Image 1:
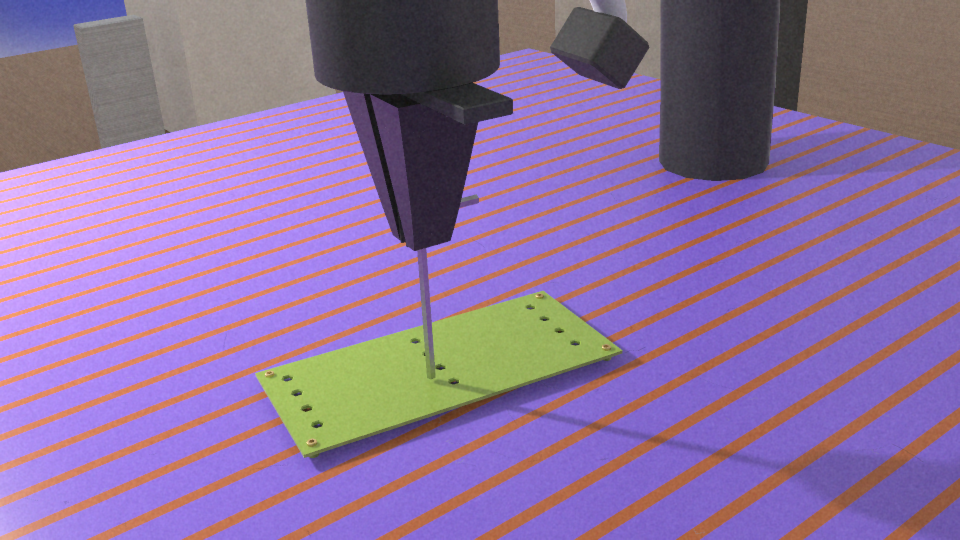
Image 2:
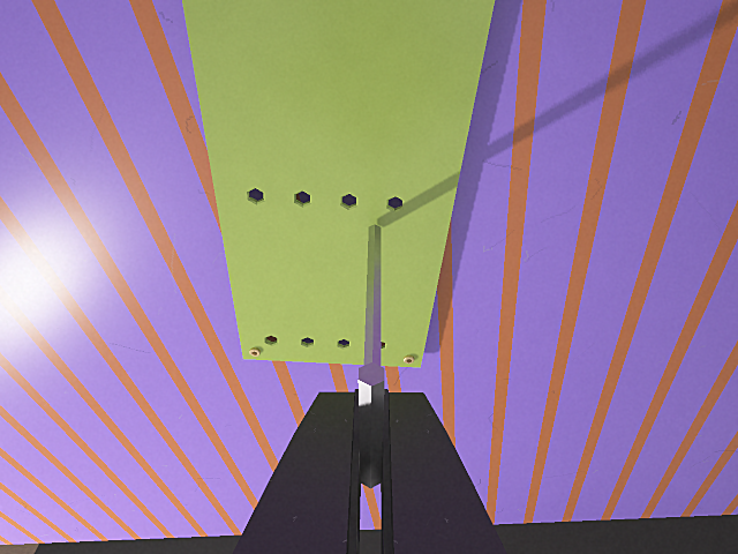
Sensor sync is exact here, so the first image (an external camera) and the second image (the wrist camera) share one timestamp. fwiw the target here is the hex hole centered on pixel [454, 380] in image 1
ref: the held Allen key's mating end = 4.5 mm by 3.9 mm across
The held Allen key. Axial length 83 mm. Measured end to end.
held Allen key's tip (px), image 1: [431, 377]
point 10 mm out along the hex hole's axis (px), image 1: [452, 362]
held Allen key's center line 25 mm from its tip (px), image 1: [427, 329]
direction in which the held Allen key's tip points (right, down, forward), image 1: [0.04, 0.90, 0.43]
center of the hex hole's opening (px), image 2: [395, 204]
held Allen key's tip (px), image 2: [374, 229]
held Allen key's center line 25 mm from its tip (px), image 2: [373, 280]
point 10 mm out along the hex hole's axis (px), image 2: [396, 222]
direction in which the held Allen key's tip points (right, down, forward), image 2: [0.02, -0.64, 0.77]
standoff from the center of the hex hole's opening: 1.8 mm
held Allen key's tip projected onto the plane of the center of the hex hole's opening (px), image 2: [374, 226]
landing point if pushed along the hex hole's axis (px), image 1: [431, 380]

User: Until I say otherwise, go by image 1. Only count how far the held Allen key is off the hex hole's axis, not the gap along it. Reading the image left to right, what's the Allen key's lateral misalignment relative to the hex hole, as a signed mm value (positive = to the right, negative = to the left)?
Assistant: -10.2 mm

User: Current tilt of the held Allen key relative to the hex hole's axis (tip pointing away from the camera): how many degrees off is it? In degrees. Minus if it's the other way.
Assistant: -1

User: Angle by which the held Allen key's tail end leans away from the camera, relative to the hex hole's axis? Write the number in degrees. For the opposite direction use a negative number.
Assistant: +1

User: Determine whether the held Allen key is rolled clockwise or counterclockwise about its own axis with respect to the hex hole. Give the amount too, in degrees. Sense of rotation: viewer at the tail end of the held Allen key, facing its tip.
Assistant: 3° counterclockwise

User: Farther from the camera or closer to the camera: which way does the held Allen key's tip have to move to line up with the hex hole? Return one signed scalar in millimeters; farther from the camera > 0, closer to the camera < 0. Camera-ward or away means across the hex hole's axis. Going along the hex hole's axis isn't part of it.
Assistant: -2.0

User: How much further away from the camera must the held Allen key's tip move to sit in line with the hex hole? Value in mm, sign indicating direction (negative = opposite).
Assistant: -2.0

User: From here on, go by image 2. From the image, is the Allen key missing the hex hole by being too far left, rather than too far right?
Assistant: Yes

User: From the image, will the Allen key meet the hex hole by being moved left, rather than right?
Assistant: No
